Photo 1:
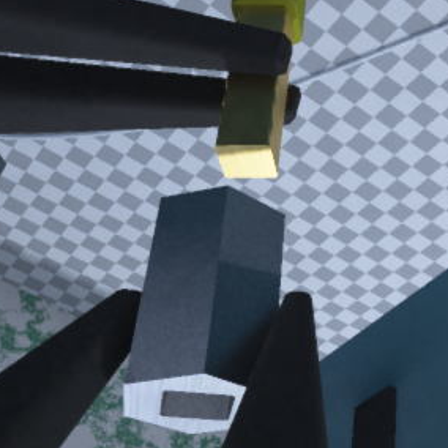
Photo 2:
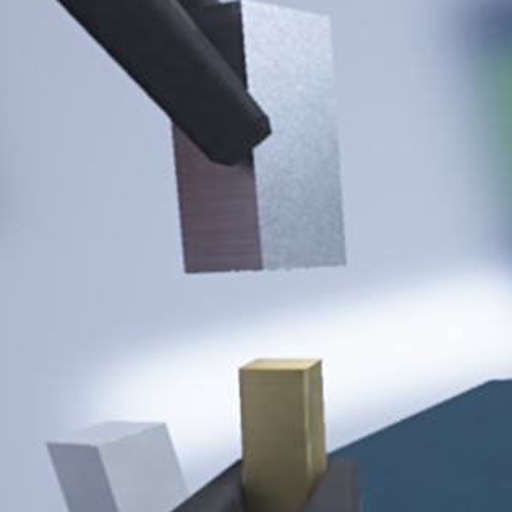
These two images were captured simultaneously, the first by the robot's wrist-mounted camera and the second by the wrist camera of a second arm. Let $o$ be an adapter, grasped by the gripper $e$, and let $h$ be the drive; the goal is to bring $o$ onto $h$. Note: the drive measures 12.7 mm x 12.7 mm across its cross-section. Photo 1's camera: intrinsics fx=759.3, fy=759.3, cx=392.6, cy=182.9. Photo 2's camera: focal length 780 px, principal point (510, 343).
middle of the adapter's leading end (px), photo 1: (220, 224)
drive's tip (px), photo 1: (246, 162)
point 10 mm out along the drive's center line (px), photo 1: (241, 197)
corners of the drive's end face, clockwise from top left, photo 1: (214, 145), (269, 145), (277, 177), (225, 177)
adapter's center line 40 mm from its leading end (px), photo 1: (197, 399)
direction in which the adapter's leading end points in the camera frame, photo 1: [-0.03, -0.79, 0.61]
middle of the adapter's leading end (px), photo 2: (271, 270)
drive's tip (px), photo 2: (281, 362)
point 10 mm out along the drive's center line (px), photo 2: (279, 308)
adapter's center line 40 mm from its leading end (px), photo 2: (252, 37)
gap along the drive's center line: 17 mm
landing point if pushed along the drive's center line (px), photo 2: (275, 365)
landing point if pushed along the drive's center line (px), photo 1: (230, 161)

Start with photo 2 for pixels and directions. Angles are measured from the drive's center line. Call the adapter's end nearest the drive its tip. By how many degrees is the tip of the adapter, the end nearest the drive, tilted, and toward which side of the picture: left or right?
2° to the right

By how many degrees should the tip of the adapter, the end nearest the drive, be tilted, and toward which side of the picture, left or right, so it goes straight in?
2° to the left

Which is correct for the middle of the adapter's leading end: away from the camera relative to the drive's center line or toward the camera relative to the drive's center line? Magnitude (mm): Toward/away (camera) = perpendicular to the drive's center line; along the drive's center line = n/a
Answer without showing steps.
toward, 4 mm

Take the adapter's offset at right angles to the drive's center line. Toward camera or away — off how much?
4 mm toward the camera.

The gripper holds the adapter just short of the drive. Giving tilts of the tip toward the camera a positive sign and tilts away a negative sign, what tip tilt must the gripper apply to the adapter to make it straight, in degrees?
-3°

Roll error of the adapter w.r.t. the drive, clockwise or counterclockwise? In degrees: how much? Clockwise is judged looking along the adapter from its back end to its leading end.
clockwise, 17 deg

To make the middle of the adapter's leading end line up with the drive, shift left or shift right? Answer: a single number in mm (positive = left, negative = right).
-1

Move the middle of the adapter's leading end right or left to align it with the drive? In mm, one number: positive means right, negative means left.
1
